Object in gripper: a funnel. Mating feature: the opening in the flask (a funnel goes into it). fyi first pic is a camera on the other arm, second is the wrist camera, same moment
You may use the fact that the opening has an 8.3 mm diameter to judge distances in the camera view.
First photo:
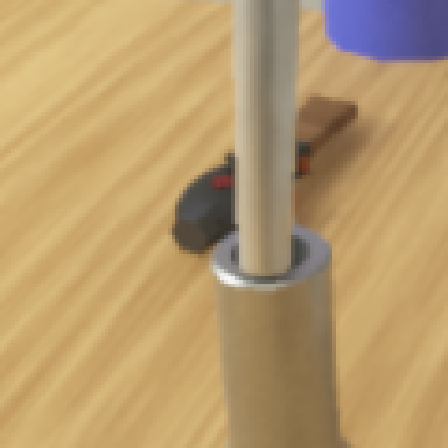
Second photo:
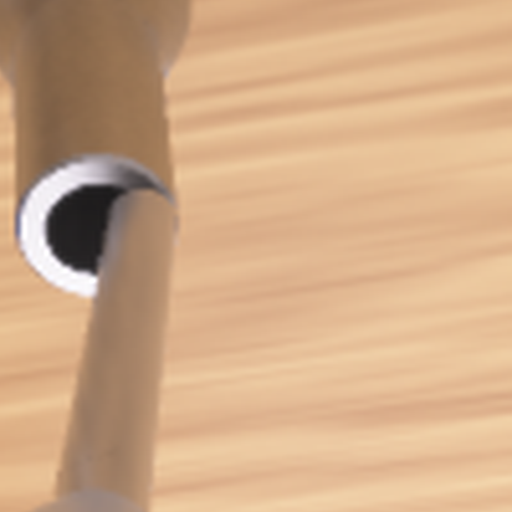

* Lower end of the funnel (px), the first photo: (265, 265)
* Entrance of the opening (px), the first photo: (270, 252)
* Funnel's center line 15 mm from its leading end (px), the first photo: (265, 124)
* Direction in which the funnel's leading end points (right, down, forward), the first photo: [-0.04, 0.82, 0.57]
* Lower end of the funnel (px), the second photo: (143, 219)
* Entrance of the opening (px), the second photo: (97, 230)
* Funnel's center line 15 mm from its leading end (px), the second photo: (124, 348)
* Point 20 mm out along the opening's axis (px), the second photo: (107, 404)
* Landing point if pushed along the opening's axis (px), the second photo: (142, 212)
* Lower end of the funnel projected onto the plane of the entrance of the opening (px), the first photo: (265, 272)
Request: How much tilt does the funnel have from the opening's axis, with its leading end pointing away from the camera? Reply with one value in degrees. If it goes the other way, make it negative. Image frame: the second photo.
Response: 0
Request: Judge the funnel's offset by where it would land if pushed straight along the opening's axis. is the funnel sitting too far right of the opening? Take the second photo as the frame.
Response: yes
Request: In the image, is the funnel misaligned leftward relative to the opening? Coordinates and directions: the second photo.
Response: No
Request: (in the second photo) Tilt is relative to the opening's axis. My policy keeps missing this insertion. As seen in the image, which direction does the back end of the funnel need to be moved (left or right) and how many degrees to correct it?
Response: Right, 8 degrees
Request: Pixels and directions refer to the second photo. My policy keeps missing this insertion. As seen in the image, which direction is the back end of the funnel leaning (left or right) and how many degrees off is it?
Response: Left, 8 degrees
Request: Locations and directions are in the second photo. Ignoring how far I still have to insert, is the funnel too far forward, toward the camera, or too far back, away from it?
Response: It's too far forward.
